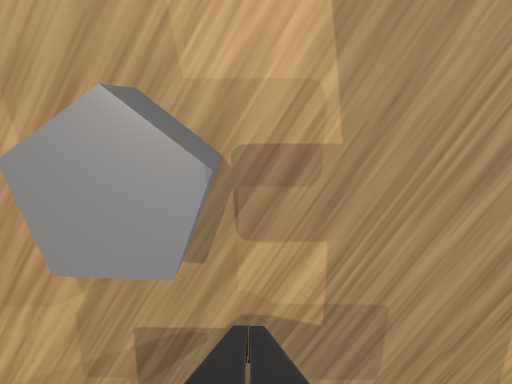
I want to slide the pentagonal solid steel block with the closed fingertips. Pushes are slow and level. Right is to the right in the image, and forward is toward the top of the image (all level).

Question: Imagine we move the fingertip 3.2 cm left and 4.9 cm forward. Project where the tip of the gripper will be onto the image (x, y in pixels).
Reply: (154, 208)

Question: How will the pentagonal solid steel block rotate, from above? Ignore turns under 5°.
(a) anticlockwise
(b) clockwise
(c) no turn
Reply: c
